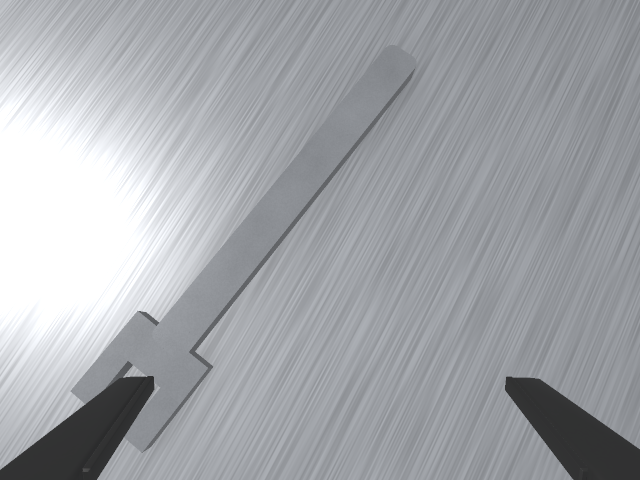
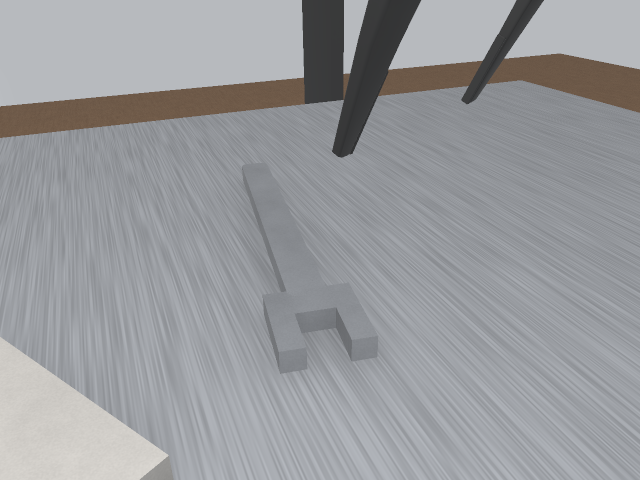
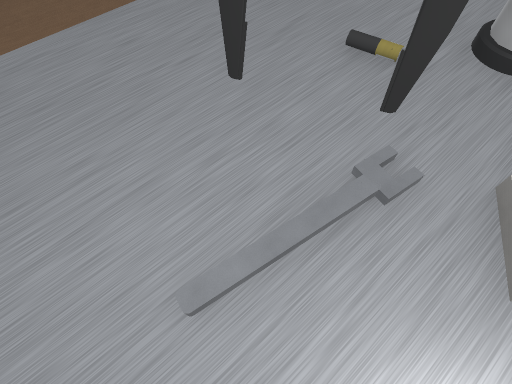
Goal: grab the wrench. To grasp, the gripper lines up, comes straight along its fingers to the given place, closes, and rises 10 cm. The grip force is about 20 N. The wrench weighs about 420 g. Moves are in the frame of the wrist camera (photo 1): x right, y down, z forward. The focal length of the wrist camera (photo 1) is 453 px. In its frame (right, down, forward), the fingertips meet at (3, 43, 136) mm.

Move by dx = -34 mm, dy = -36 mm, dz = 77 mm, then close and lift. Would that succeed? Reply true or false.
false

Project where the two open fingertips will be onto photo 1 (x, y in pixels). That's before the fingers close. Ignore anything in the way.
(141, 252) and (365, 254)

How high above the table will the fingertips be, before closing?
8 mm
